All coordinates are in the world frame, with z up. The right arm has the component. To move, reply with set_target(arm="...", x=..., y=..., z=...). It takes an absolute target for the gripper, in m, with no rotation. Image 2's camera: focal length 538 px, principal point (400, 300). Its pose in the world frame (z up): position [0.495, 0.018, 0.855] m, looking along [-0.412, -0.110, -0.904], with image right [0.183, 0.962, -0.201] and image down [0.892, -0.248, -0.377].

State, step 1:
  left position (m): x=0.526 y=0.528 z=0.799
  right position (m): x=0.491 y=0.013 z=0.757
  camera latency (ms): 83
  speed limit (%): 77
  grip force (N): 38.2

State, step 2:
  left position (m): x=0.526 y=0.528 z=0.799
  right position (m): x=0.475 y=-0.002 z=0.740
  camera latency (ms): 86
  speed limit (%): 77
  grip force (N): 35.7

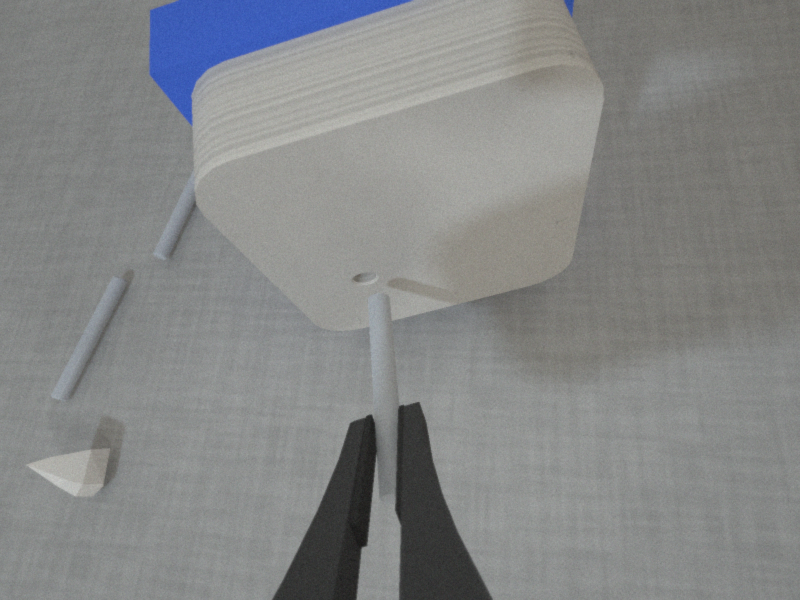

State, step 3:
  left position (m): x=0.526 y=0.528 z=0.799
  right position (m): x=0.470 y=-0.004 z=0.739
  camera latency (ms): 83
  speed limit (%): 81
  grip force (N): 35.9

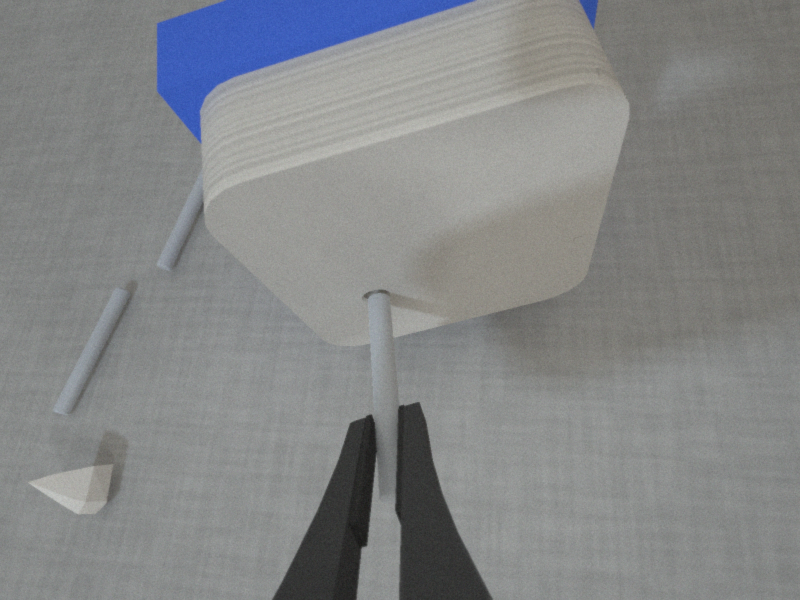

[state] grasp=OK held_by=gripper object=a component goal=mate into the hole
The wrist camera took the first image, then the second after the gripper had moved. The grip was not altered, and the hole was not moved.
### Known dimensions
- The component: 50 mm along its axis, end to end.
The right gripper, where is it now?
x=0.470 y=-0.004 z=0.739
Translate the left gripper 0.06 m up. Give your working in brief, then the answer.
Now at x=0.526 y=0.528 z=0.799
Move by x=0.000 y=0.000 z=0.060
x: 0.526 + 0.000 = 0.526
y: 0.528 + 0.000 = 0.528
z: 0.799 + 0.060 = 0.859
Answer: set_target(arm="left", x=0.526, y=0.528, z=0.859)
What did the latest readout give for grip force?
35.9 N
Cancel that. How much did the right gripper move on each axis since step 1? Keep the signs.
x=-0.021 y=-0.017 z=-0.018
